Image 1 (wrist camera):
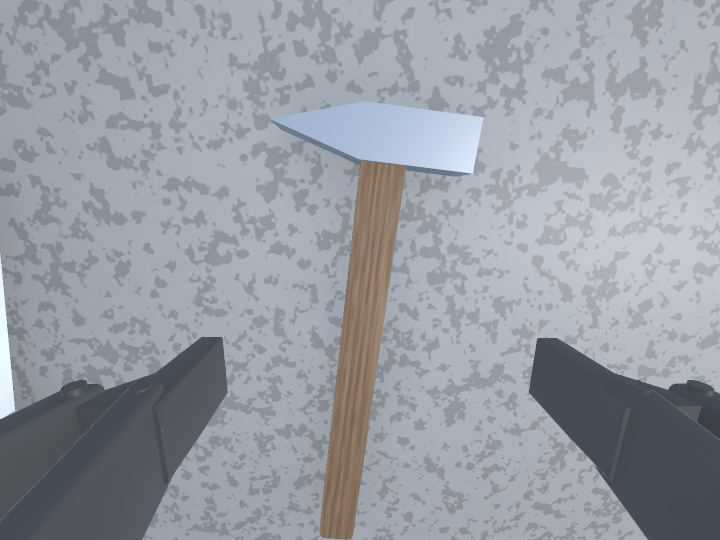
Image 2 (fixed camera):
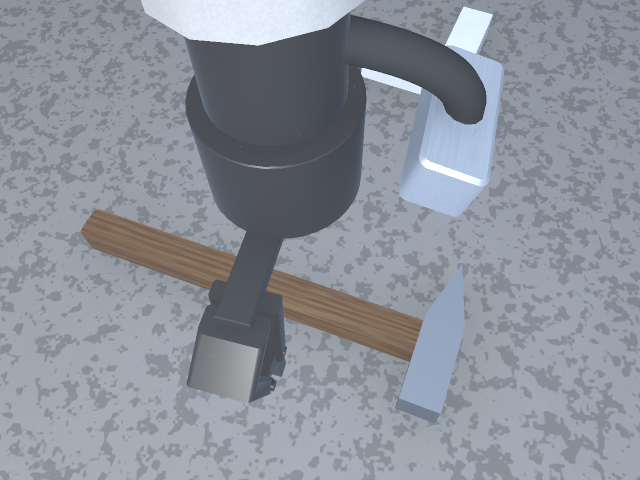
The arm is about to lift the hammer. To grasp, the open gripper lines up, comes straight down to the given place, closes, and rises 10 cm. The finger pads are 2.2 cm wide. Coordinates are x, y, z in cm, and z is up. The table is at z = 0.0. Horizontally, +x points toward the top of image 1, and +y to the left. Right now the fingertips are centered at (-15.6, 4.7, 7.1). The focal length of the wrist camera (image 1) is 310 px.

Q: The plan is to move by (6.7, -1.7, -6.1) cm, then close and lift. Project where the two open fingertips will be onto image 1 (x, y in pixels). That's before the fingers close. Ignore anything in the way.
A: (297, 174) and (515, 177)

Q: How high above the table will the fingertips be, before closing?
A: 1.0 cm

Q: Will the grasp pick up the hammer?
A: Yes.

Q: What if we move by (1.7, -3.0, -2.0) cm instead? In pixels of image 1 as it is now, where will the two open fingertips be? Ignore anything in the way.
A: (317, 299) and (582, 301)

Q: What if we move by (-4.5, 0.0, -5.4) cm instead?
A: (273, 387) and (467, 387)

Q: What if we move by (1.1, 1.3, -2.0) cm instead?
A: (210, 313) and (476, 314)

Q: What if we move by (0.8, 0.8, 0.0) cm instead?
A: (198, 343) and (512, 344)
